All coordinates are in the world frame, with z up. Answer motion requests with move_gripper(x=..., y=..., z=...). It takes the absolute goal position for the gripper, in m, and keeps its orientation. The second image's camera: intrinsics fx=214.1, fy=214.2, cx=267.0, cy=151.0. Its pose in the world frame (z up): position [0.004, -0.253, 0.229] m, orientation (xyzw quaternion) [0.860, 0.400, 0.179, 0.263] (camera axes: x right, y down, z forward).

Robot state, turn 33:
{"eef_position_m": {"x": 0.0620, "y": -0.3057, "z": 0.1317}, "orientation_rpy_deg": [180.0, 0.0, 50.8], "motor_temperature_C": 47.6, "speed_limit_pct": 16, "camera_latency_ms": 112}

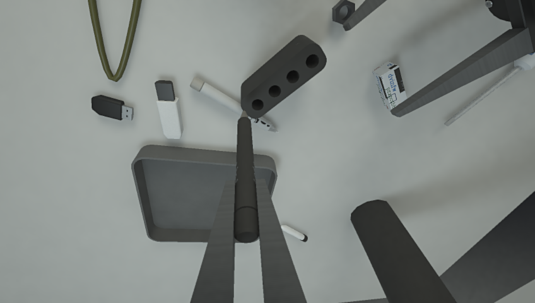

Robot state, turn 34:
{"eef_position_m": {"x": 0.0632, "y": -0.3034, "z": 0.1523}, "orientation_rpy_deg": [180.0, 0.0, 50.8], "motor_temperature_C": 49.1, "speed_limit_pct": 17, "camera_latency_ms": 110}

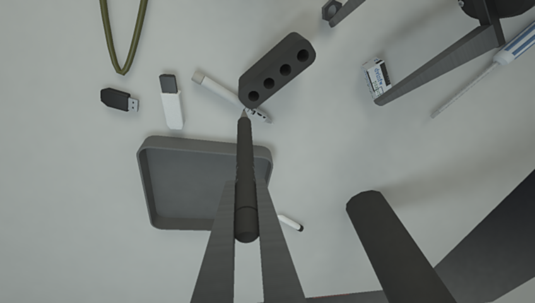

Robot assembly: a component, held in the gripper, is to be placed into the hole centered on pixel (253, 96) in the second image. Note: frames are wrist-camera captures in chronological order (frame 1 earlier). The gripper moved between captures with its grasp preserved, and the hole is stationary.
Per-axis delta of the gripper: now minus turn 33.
{"x": 0.0012, "y": 0.0023, "z": 0.0206}
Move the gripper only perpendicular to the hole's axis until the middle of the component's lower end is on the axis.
move_gripper(x=0.0695, y=-0.2968, z=0.1523)
